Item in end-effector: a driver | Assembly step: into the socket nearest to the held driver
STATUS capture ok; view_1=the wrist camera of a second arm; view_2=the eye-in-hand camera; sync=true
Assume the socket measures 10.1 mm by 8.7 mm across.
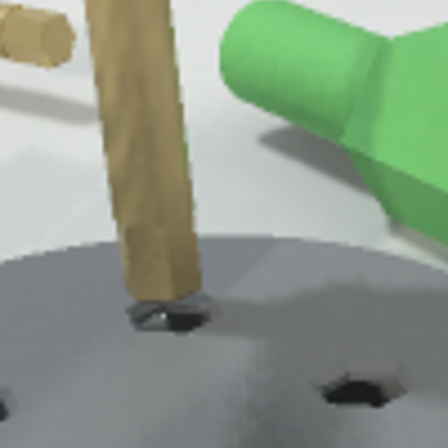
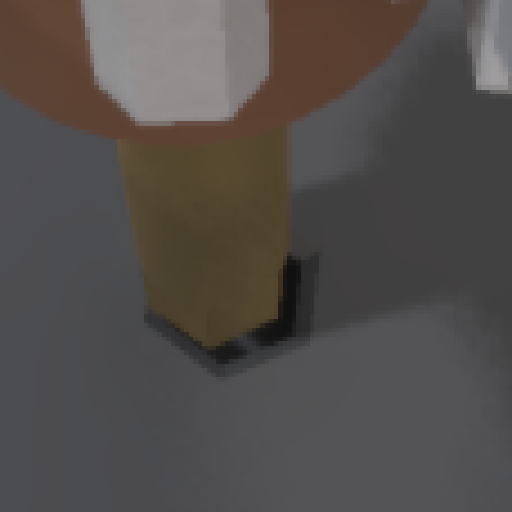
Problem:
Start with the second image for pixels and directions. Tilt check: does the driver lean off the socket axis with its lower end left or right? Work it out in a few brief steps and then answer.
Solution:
Lower end at (216, 277)
30 mm back along its center line: (202, 128)
If it were straight, that would be at (232, 135)
The difference has a component of 30.0 px left
At about 18.01 px/mm, that's 30.0 / 18.01 = 1.7 mm
Its rear end leans asin(1.7 / 30) = 3° that way, so its lower end points right
Answer: right
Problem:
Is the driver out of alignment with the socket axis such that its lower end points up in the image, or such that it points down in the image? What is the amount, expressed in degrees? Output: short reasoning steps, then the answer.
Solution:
Lower end at (216, 277)
30 mm back along its center line: (202, 128)
If it were straight, that would be at (232, 135)
The difference has a component of 7.4 px up in the image
At about 17.38 px/mm, that's 7.4 / 17.38 = 0.4 mm
Its rear end leans asin(0.4 / 30) = 1° that way, so its lower end points down in the image
Answer: 1 degree down
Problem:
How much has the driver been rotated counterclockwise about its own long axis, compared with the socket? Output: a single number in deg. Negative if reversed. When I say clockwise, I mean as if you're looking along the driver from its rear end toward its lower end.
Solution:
2
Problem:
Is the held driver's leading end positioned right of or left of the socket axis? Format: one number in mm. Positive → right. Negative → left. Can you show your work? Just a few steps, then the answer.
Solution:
Lower end at (216, 277), socket at (232, 285)
Gap along the axis ≈ 2.5 mm
Pushed straight in, it lands at (215, 287)
Its miss has a component of 17.6 px left
Scale that way ≈ 15.3 px/mm
Offset = 17.6 / 15.3 = 1.2 mm
Answer: -1.2
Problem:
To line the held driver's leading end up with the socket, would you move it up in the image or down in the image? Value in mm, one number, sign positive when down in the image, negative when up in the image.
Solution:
-0.2
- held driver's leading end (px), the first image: (163, 291)
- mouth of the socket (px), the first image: (173, 312)
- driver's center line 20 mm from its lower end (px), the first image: (143, 130)
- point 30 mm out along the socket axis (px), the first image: (151, 70)
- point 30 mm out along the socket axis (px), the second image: (251, 147)
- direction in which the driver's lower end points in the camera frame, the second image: [0.02, 0.46, 0.89]
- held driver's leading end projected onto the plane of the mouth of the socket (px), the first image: (165, 310)
